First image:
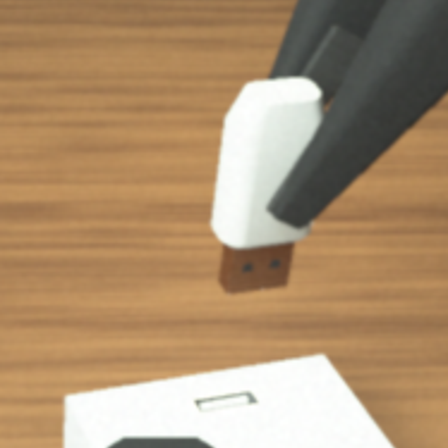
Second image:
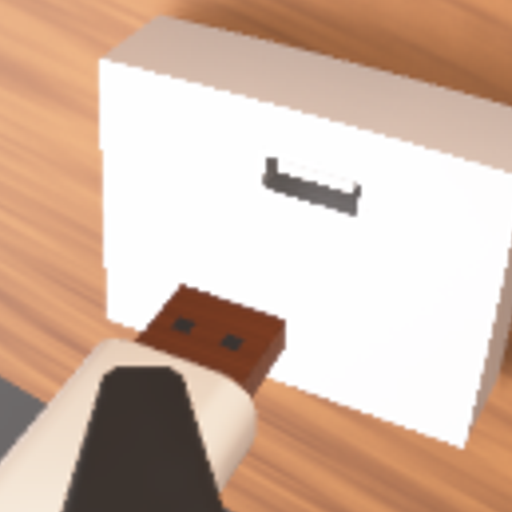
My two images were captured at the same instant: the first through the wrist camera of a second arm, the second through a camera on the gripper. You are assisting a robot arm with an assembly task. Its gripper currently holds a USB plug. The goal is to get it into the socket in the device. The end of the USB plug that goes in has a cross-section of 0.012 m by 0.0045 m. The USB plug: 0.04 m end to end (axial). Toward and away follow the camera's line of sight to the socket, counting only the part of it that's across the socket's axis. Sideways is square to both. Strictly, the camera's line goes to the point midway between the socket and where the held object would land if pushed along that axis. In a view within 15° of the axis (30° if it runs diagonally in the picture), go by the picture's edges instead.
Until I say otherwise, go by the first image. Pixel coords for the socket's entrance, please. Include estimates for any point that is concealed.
(226, 401)

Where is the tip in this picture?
(252, 284)

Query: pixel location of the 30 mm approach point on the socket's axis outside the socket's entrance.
(240, 267)

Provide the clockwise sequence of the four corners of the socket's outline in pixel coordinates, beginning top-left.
(190, 399), (251, 389), (261, 404), (200, 414)

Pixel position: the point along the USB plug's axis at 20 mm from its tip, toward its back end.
(267, 191)

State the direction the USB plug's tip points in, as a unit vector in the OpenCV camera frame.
[-0.09, 0.75, 0.66]

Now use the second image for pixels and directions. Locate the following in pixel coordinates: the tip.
(233, 315)

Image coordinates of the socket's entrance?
(311, 186)

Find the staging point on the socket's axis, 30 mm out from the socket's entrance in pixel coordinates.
(190, 328)

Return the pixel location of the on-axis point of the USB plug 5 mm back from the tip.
(210, 345)

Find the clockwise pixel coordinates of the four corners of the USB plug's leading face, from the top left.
(180, 280), (288, 317), (286, 349), (181, 312)

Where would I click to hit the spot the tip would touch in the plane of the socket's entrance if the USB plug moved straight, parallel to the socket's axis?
(332, 192)

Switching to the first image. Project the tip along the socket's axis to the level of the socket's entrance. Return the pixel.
(239, 399)

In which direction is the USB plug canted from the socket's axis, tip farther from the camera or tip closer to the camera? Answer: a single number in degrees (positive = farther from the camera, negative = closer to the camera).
4

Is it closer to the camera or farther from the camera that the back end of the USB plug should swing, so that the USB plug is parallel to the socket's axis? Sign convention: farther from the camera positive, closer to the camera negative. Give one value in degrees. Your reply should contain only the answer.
4

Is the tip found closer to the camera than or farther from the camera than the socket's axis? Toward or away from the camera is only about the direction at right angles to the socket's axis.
farther

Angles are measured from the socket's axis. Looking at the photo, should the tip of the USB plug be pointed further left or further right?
It should be pointed further right.
